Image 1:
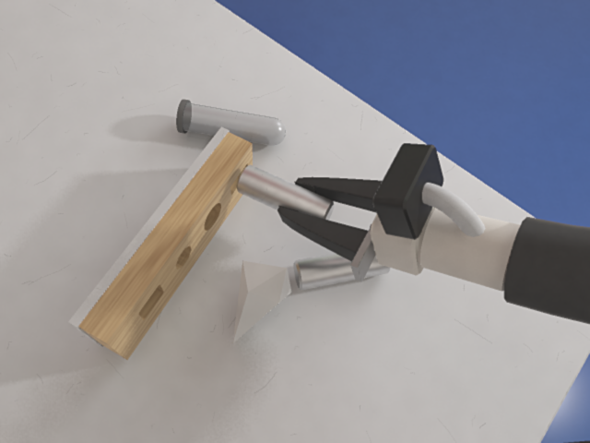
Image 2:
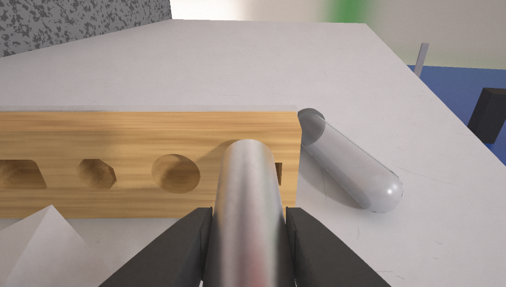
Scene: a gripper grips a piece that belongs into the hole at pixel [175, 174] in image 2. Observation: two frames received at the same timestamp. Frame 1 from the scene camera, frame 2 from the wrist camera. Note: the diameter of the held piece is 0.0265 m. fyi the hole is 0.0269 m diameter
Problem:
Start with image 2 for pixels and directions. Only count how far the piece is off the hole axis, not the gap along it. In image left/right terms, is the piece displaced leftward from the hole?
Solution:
No
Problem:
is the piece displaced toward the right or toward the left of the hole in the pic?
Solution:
toward the right
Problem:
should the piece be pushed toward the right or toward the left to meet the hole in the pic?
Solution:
toward the left
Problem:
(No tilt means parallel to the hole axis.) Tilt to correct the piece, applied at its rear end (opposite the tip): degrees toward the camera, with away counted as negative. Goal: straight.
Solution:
-2°
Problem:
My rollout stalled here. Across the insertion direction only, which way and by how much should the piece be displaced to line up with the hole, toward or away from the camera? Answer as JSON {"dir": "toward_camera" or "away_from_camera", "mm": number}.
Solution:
{"dir": "away_from_camera", "mm": 24}
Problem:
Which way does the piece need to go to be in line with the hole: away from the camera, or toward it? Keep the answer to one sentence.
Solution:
It needs to go away from the camera.
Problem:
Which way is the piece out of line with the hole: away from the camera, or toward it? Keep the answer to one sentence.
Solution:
It is out of line toward the camera.
